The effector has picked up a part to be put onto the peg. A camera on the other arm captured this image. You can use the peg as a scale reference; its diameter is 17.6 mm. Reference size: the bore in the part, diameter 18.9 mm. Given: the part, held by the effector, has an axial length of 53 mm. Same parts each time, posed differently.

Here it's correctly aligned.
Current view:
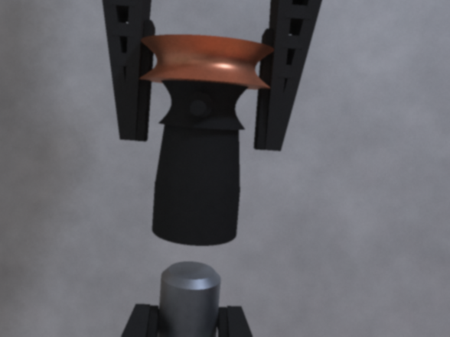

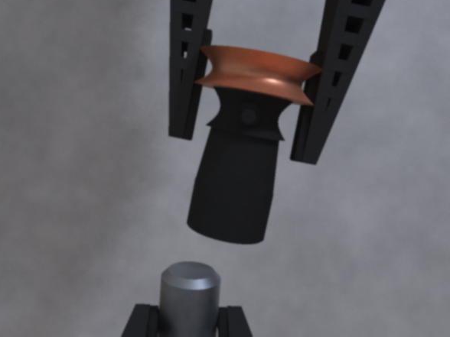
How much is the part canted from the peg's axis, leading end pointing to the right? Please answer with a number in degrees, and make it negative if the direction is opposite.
-7
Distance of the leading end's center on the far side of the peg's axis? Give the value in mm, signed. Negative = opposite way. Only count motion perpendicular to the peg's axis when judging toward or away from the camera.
8.6
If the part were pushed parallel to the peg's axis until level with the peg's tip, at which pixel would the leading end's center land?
(222, 261)
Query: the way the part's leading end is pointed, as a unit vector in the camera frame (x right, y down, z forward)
[-0.19, 0.98, 0.11]
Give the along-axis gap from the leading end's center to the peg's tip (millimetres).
10.2
